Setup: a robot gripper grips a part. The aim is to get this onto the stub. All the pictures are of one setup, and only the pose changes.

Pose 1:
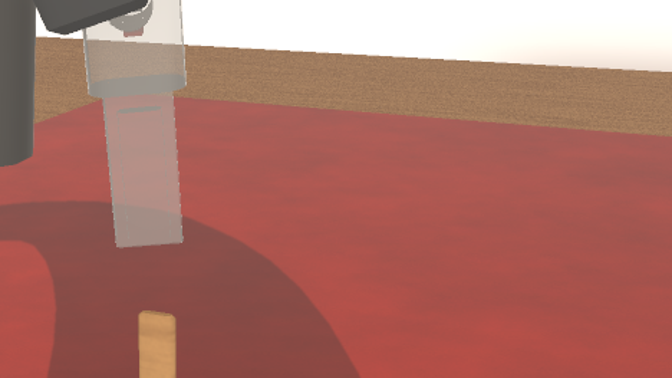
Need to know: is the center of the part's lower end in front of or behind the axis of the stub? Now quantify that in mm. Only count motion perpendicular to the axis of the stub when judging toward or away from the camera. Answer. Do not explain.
3.1 mm behind
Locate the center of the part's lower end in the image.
[149, 238]

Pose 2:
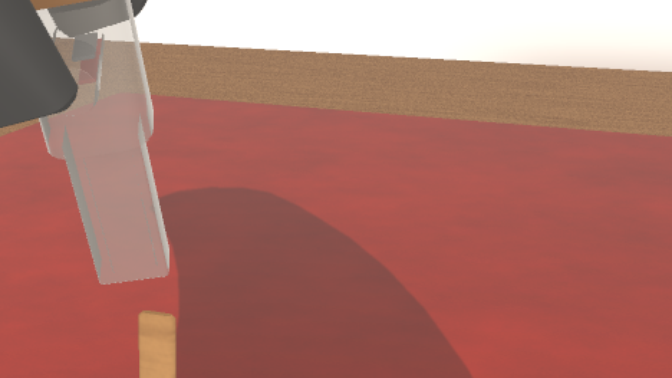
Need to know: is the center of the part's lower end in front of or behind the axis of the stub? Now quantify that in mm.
8.3 mm in front
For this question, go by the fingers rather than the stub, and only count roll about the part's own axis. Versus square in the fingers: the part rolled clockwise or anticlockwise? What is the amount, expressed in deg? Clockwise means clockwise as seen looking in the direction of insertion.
21° anticlockwise
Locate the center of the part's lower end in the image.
[135, 267]

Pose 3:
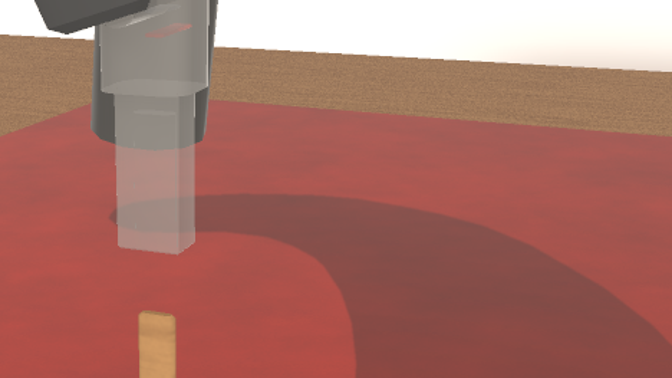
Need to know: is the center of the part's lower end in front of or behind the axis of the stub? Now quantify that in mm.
0.0 mm
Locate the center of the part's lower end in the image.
[156, 245]

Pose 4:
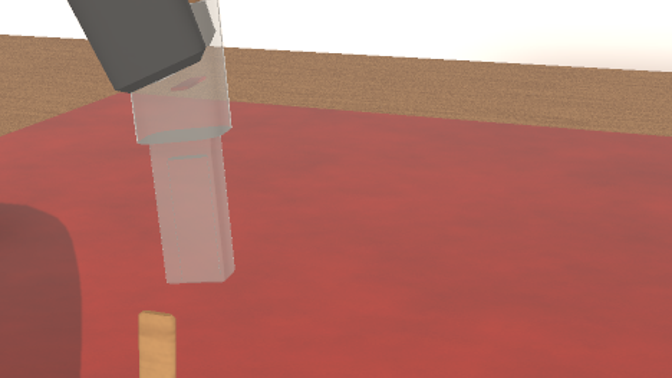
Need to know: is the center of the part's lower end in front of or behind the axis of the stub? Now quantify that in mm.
13.8 mm behind
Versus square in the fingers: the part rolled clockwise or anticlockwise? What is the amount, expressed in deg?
12° clockwise
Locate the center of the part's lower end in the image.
[201, 277]

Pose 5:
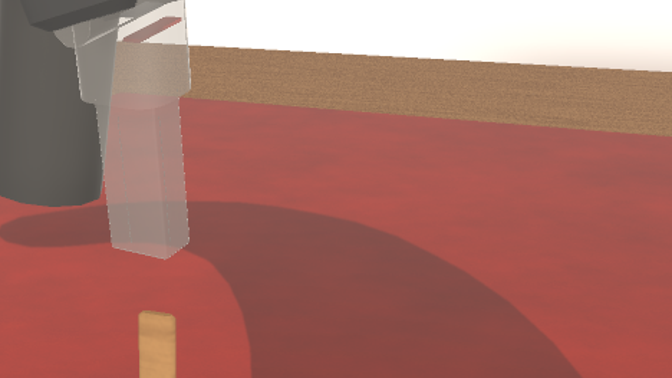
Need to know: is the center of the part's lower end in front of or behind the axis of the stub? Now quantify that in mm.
2.1 mm in front
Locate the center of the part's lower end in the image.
[150, 245]

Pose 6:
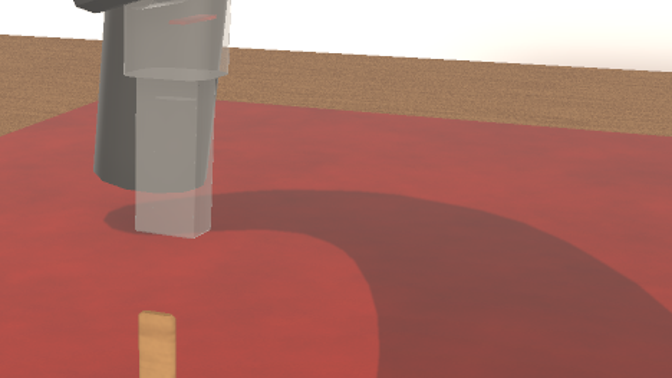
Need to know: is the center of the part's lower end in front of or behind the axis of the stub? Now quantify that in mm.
4.2 mm behind
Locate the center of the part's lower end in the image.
[172, 230]

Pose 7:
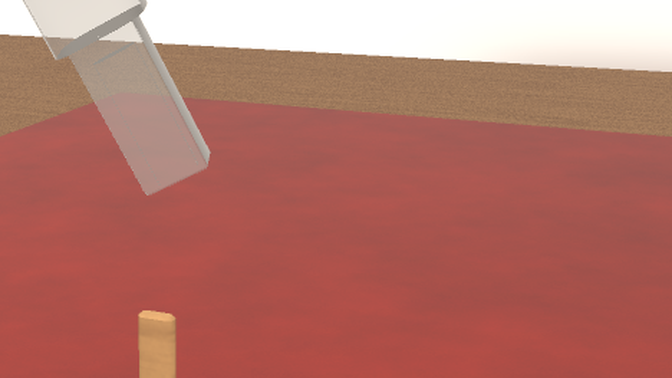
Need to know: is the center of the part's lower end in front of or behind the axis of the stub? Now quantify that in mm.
0.2 mm in front
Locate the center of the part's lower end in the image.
[179, 175]

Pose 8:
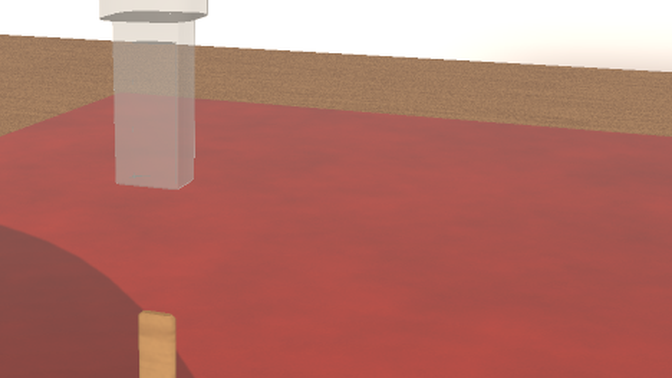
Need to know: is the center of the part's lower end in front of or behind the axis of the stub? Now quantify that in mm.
0.0 mm
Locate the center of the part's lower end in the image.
[154, 182]
